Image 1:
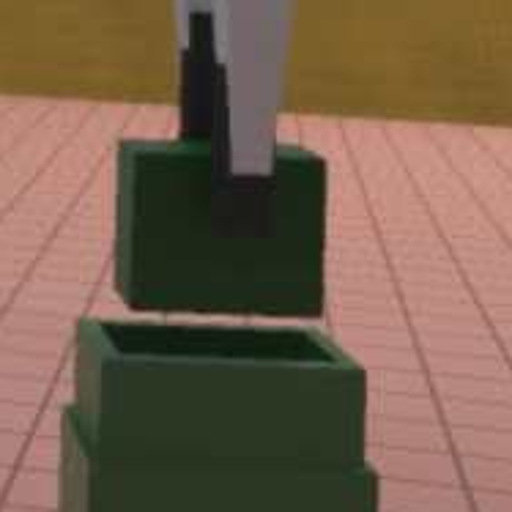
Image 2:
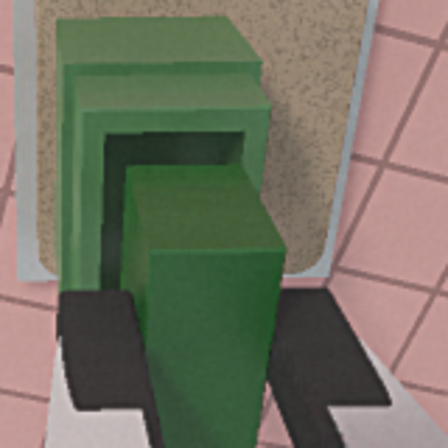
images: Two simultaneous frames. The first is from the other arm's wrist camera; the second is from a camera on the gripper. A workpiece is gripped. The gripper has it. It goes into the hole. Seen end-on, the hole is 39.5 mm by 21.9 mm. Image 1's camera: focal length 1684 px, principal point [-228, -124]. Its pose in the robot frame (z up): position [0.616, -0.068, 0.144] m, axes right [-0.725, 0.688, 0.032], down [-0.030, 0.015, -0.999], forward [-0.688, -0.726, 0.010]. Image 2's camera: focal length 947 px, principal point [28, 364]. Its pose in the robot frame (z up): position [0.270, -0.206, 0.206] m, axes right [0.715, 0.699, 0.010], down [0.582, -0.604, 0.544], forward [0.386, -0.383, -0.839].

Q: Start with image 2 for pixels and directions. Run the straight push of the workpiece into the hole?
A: Yes. It's lined up and straight, so slide it straight in.

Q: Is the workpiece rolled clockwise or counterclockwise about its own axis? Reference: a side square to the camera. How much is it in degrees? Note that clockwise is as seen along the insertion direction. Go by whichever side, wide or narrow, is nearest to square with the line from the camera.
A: 19° clockwise
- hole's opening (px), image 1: [214, 342]
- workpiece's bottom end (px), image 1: [214, 304]
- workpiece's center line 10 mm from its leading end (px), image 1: [216, 250]
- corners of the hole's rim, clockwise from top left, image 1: [98, 323], [303, 331], [338, 362], [118, 353]
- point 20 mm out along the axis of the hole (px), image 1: [217, 235]
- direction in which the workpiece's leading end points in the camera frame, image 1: [-0.03, 1.00, -0.01]
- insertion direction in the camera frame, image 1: [-0.03, 1.00, -0.01]
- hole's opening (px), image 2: [166, 247]
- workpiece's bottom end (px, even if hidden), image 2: [174, 267]
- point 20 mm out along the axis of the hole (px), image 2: [184, 306]
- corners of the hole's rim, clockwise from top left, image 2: [104, 132], [245, 130], [220, 346], [97, 348]
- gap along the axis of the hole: 7 mm
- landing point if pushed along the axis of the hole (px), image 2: [168, 248]
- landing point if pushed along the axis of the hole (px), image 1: [213, 342]

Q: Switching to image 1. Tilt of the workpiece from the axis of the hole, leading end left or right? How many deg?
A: 0°
